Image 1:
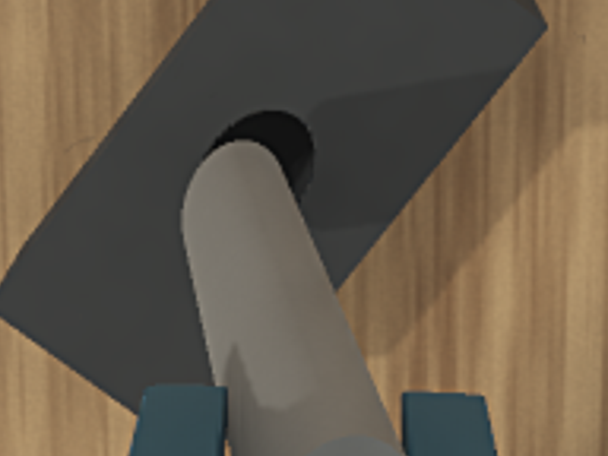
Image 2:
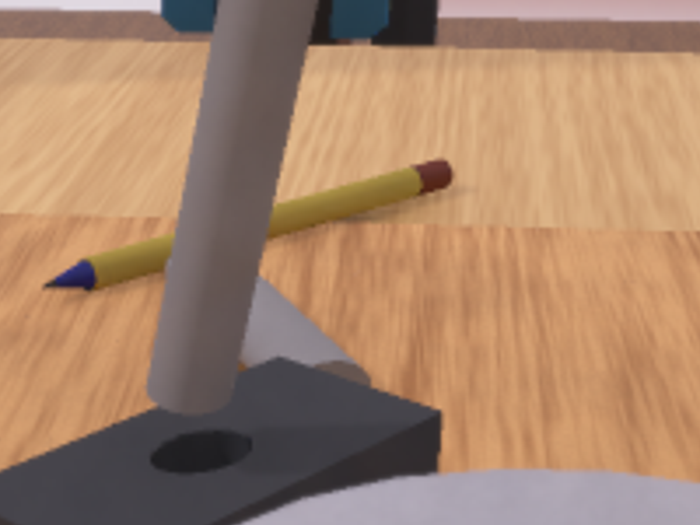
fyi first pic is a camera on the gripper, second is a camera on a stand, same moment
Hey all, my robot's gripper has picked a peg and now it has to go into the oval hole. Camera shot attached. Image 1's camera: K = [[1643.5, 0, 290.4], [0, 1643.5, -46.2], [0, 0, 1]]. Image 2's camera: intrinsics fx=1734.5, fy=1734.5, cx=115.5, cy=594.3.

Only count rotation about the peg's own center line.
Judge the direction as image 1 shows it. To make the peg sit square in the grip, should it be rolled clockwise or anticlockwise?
anticlockwise
